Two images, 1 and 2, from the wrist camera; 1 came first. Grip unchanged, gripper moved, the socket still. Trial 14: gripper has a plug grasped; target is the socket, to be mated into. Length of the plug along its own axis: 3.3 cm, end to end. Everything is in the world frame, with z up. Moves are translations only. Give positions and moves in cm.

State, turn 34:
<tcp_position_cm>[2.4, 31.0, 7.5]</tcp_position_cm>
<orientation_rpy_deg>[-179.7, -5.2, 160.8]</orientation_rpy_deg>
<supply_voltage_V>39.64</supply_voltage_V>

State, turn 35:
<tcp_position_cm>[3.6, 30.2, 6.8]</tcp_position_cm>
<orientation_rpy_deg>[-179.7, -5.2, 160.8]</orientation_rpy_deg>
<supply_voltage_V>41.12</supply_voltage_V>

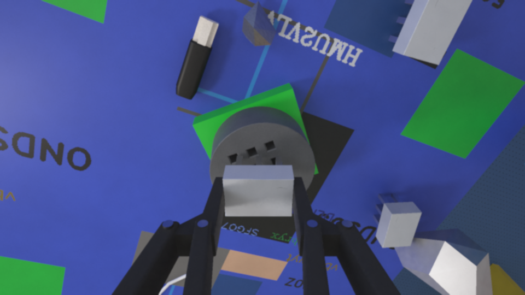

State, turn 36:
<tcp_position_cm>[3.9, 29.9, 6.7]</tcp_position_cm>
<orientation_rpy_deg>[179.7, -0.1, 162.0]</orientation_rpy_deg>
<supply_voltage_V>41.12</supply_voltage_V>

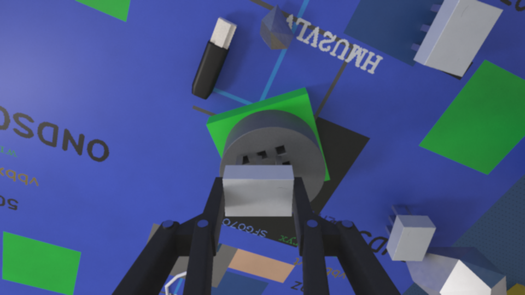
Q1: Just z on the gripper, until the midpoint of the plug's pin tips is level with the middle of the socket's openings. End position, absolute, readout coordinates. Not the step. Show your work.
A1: Now at [3.9, 29.9, 6.7]
Move by [0.0, 0.0, -0.1]
x: 3.9 + 0.0 = 3.9
y: 29.9 + 0.0 = 29.9
z: 6.7 - 0.1 = 6.6
=> [3.9, 29.9, 6.6]
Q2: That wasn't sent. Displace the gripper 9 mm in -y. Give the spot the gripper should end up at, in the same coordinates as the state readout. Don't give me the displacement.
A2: [3.9, 29.0, 6.7]
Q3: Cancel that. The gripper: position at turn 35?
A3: [3.6, 30.2, 6.8]
